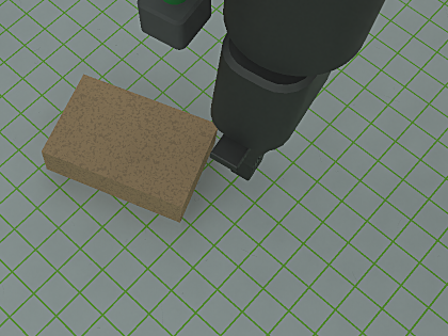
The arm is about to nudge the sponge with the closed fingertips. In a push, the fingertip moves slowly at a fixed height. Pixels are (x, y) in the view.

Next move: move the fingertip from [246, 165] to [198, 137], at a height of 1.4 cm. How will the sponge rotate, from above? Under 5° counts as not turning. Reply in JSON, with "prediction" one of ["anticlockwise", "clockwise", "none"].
{"prediction": "anticlockwise"}
